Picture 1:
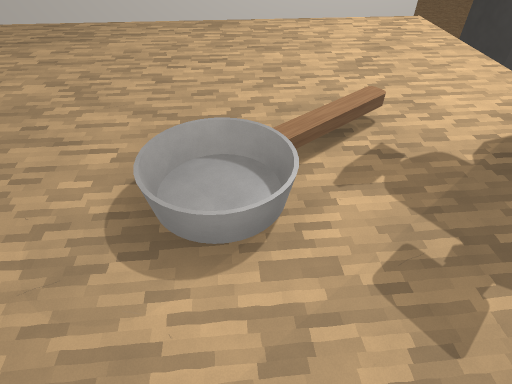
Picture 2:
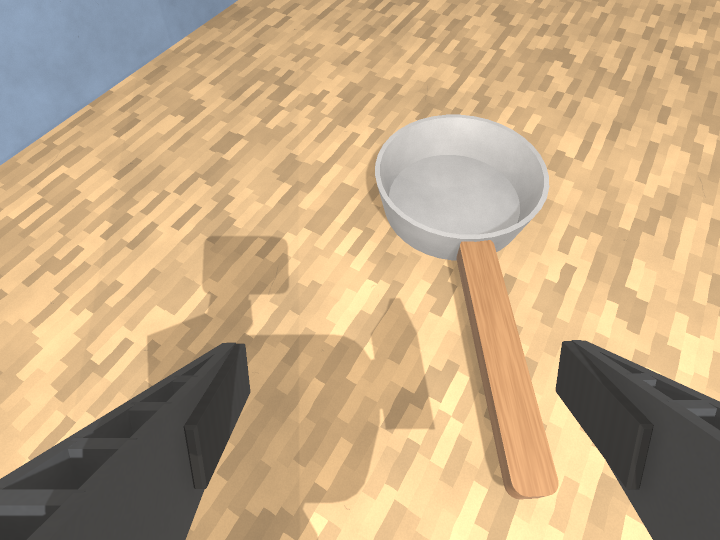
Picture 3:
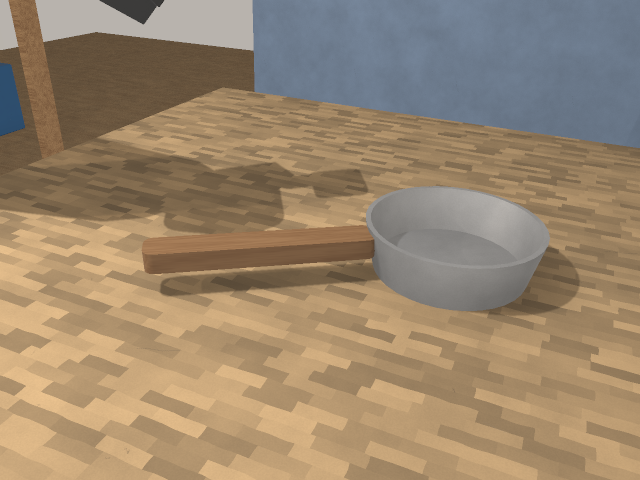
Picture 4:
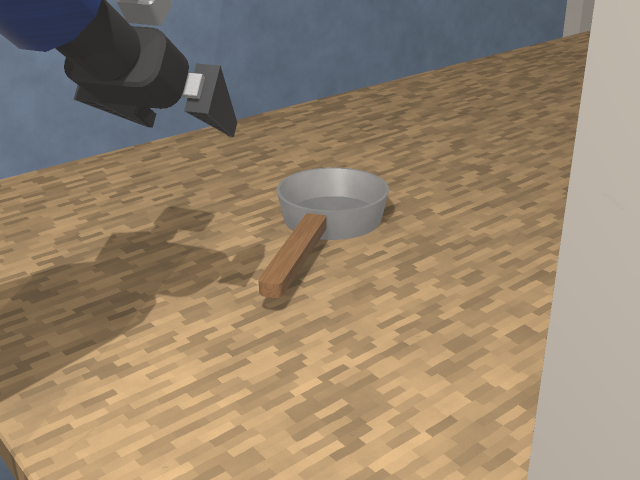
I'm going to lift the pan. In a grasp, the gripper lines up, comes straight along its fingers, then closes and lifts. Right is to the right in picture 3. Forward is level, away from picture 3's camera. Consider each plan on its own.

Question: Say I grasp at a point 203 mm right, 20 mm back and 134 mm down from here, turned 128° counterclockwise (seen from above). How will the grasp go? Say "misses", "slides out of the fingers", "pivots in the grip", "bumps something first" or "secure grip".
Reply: bumps something first

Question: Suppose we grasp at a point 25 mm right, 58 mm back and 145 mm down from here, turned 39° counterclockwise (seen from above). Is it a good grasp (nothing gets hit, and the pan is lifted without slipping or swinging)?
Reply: No

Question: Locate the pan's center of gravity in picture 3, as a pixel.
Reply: (430, 252)
